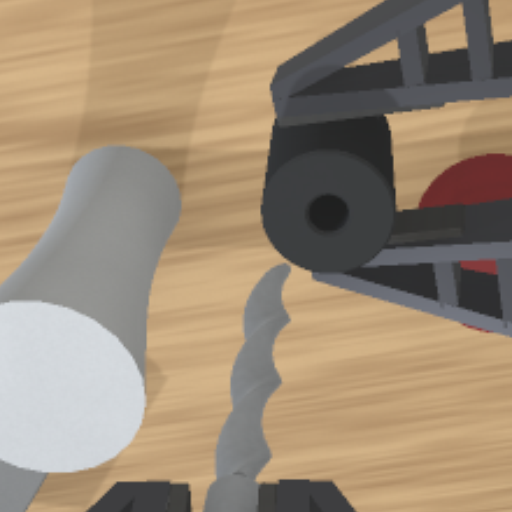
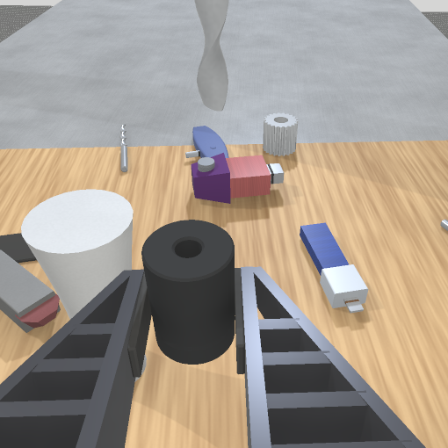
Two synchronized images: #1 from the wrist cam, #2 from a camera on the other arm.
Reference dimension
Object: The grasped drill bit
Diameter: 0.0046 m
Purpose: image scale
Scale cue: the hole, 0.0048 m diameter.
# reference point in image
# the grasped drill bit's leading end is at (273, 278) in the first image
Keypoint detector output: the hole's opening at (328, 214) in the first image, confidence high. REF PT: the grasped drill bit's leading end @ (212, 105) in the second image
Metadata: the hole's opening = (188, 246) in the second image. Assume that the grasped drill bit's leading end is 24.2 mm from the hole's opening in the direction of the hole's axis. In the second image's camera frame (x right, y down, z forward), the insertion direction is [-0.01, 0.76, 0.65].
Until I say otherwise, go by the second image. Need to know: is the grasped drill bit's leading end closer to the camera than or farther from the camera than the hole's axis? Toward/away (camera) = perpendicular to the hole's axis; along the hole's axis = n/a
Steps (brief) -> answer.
The second image: leading end at (212, 105), hole at (188, 246)
The first image: leading end at (273, 278), hole at (328, 214)
Let g be the gap along the axis, d the offset away from the second image's camera, and s the offset to the right in the second image
s ≈ 5.3 mm
In the second image it looks 20.7 mm out along the axis: 0.75 g + 0.66 d - 0.03 s = 20.7
In the first image it looks -5.3 mm across the axis (right is positive): -0.96 d - 0.28 s = -5.3
Solving: g = 24.3 mm, d = 4.0 mm
So: farther

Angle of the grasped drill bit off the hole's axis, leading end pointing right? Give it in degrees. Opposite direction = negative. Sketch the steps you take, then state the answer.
Leading end at (212, 105)
10 mm back along its center line: (211, 35)
If it were straight, that would be at (210, 36)
The difference has a component of 1.6 px right
At about 7.37 px/mm, that's 1.6 / 7.37 = 0.2 mm
Its tail end leans asin(0.2 / 10) = 1° that way, so its leading end points left
So: -1

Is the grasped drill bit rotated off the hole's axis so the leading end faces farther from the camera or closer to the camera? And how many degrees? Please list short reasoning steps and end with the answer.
If it were straight, the grasped drill bit would be seen about 65° from end-on
It's seen about 67° from end-on
Its tail end leans 67 - 65 = 2° farther from the camera, so its leading end points closer to the camera
So: closer, 2°
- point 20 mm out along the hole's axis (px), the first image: (325, 295)
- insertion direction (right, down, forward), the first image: [-0.03, -0.55, 0.84]
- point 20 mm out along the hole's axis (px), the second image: (179, 145)
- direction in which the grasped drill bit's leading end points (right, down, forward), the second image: [-0.02, 0.78, 0.63]
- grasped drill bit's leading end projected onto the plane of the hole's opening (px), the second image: (217, 230)
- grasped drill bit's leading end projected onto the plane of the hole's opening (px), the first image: (284, 182)
